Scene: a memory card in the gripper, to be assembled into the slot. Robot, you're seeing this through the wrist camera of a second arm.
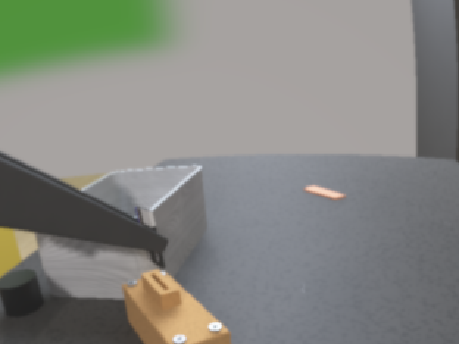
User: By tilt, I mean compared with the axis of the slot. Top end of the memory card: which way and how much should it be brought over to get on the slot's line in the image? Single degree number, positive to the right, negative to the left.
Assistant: 4.7°
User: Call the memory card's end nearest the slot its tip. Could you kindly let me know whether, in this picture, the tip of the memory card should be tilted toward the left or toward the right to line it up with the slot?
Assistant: The tip should be tilted toward the left.
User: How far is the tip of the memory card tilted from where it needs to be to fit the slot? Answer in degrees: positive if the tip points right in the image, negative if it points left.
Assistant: +4.7°
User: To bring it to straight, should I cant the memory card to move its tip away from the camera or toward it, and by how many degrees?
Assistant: Tip away from the camera, 5.9°
